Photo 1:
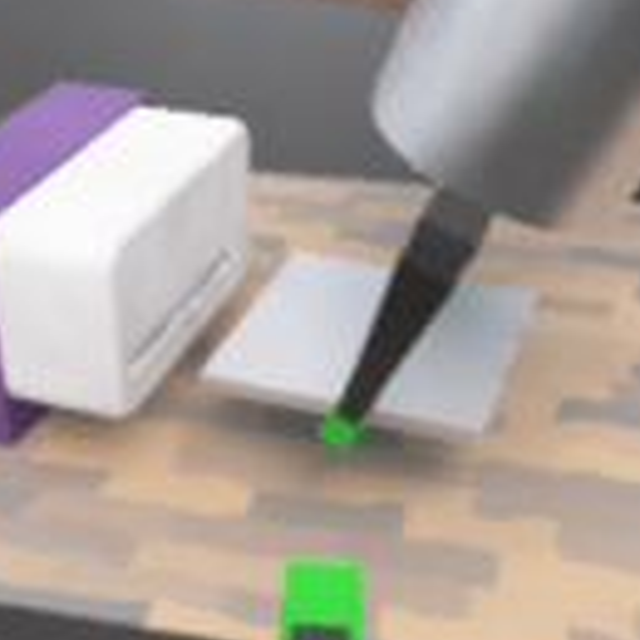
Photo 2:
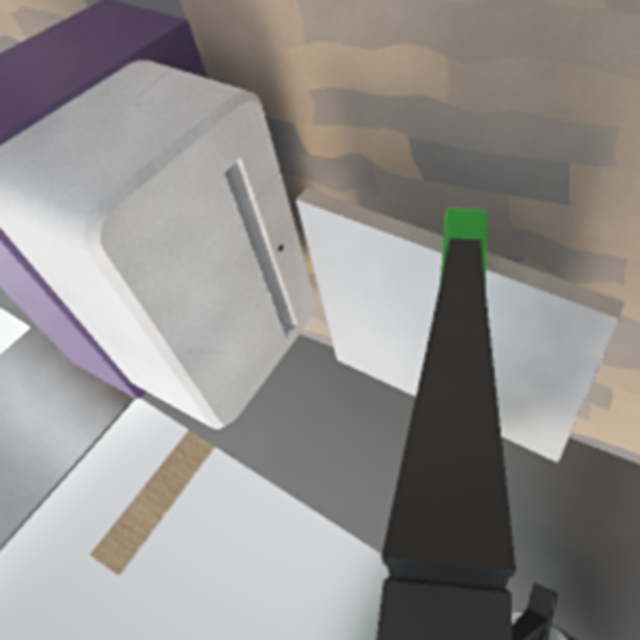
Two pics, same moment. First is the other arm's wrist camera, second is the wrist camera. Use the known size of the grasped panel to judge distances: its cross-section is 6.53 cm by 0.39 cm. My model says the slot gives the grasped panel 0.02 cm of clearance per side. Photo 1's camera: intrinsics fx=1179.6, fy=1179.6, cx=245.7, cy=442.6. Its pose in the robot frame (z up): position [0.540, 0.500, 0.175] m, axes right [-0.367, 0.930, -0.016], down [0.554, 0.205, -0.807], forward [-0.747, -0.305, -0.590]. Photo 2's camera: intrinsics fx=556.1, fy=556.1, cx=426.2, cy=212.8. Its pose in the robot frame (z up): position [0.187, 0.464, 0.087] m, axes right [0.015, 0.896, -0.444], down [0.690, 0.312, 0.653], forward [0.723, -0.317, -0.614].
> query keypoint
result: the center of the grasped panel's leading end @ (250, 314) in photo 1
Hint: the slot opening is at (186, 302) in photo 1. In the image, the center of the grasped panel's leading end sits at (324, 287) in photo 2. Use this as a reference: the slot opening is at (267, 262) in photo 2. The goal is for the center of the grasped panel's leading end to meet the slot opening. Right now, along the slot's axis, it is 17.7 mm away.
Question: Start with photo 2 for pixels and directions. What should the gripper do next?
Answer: It's lined up and straight, so slide it straight in.
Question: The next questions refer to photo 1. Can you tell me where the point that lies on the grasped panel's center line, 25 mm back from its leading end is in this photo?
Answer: (345, 332)
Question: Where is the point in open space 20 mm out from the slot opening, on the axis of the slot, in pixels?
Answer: (259, 315)
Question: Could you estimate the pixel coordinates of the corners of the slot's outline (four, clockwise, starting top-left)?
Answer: (234, 240), (234, 254), (131, 374), (129, 359)
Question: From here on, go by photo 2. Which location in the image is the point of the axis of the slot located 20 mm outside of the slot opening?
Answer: (332, 290)
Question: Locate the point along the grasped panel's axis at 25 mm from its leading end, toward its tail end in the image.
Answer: (413, 325)
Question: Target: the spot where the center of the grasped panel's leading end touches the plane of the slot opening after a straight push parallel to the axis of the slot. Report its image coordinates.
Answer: (267, 263)
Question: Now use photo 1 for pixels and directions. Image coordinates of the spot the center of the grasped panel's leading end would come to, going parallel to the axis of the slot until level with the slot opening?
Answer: (186, 302)
